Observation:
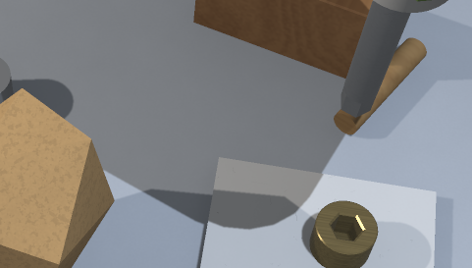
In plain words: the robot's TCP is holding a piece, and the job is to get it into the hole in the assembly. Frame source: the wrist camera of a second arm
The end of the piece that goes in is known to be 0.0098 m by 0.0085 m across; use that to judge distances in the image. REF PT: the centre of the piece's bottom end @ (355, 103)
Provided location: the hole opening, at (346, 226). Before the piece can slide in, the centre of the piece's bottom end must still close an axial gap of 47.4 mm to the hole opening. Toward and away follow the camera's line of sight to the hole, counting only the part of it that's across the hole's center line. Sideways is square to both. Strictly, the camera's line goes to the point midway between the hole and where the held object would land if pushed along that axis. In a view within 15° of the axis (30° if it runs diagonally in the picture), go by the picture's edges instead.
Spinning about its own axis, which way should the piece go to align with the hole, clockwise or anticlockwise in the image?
It should go anticlockwise.
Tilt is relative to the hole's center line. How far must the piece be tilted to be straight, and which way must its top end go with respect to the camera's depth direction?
11 degrees, top end away from the camera
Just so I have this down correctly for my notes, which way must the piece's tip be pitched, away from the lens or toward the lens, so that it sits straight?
Toward
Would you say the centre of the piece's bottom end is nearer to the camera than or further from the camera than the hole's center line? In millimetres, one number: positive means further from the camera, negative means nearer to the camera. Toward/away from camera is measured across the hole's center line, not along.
11.3
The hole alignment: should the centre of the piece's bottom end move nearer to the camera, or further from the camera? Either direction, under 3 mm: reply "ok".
Nearer
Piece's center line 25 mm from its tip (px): (370, 62)
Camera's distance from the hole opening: 34.1 cm
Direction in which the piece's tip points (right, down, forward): [0.02, 0.36, 0.93]
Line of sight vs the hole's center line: 33 degrees
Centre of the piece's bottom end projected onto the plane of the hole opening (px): (327, 189)
